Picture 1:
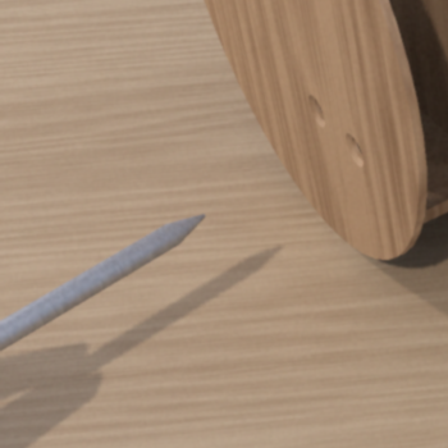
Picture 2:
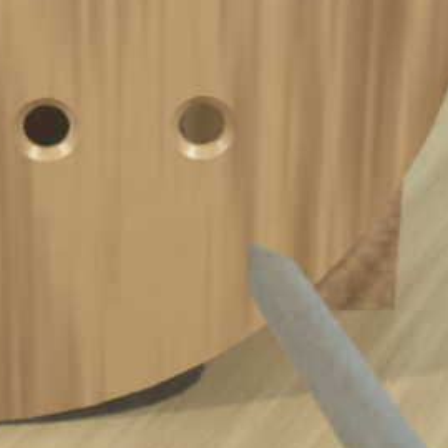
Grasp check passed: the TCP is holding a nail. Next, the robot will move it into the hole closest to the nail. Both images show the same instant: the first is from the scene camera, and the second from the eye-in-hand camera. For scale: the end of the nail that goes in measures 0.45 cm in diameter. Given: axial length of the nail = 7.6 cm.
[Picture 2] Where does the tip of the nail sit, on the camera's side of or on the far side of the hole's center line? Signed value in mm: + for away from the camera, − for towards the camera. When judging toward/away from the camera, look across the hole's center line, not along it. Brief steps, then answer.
Picture 2: leading end at (249, 244), hole at (202, 127)
Picture 1: leading end at (204, 215), hole at (354, 150)
Let g be the gap along the axis, d the offset away from picture 2's camera, and s the offset to the right in picture 2
s ≈ 1.0 mm
In picture 2 it looks 10.7 mm out along the axis: 0.35 g + 0.94 d - 0.01 s = 10.7
In picture 1 it looks 30.0 mm out along the axis: 0.96 g + 0.11 d - 0.27 s = 30.0
Solving: g = 31.6 mm, d = -0.4 mm
=> -0.4

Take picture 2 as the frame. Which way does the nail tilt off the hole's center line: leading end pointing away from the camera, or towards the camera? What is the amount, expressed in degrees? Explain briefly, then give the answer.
Leading end at (249, 244)
20 mm back along its center line: (330, 366)
If it were straight, that would be at (286, 360)
The difference has a component of 19.7 px away from the camera
At about 12.3 px/mm, that's 19.7 / 12.3 = 1.6 mm
Its rear end leans asin(1.6 / 20) = 5° that way, so its leading end points towards the camera
=> Towards, 5 degrees

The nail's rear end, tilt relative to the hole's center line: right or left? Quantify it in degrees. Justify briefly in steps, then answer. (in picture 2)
Leading end at (249, 244)
20 mm back along its center line: (330, 366)
If it were straight, that would be at (286, 360)
The difference has a component of 39.8 px right
At about 13.98 px/mm, that's 39.8 / 13.98 = 2.8 mm
Its rear end leans asin(2.8 / 20) = 8° that way, so its leading end points left
=> Right, 8 degrees
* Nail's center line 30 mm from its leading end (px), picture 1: (56, 303)
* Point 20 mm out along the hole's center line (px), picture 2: (223, 198)
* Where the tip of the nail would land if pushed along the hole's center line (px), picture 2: (211, 123)
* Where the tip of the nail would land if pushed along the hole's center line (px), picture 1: (356, 150)

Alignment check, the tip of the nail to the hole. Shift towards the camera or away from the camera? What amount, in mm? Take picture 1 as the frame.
Away, 1.0 mm

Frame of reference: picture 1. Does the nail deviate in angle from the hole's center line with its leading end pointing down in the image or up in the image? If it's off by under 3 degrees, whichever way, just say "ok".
Up

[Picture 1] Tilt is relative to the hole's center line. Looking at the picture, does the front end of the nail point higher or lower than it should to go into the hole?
higher
